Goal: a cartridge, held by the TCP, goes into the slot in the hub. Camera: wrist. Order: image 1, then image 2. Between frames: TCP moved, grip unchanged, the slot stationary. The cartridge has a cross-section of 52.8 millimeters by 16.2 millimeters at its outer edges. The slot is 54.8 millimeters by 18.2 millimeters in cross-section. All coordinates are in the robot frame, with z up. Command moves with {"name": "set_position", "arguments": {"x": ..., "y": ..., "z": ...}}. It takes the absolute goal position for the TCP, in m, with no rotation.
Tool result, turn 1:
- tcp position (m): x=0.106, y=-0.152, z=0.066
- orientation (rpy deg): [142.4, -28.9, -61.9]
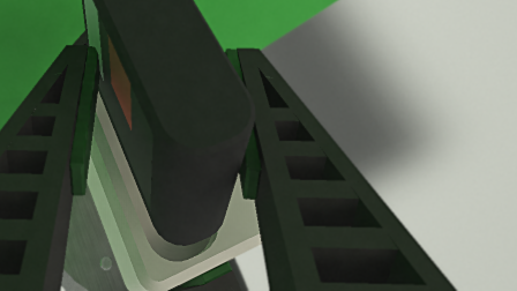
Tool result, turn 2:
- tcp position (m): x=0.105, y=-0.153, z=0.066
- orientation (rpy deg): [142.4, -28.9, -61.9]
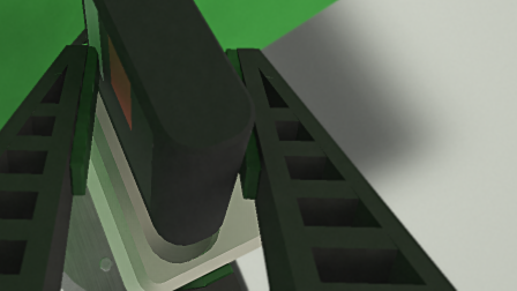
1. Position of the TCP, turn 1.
x=0.106, y=-0.152, z=0.066
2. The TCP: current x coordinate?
0.105 m
